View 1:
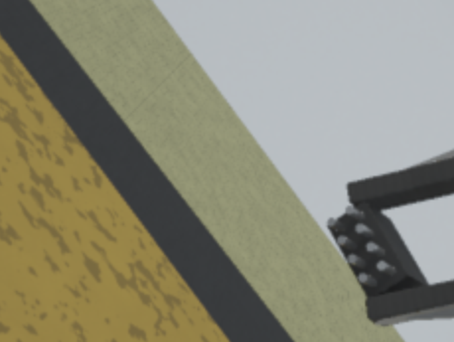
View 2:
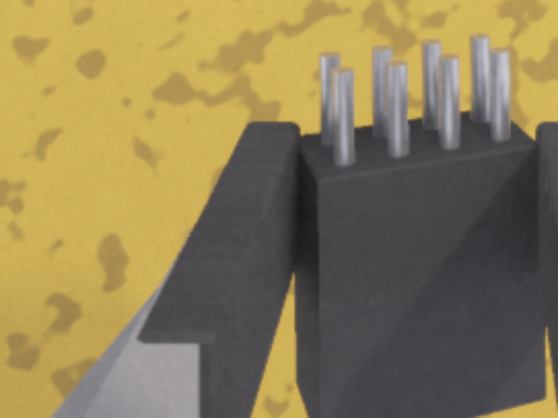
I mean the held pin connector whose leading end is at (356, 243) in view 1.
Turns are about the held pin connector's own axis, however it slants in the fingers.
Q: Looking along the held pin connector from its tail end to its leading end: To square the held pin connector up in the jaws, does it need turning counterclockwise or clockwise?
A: counterclockwise
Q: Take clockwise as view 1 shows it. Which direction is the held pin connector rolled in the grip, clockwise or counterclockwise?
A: counterclockwise
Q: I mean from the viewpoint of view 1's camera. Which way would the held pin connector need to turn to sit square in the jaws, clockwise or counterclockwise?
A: clockwise
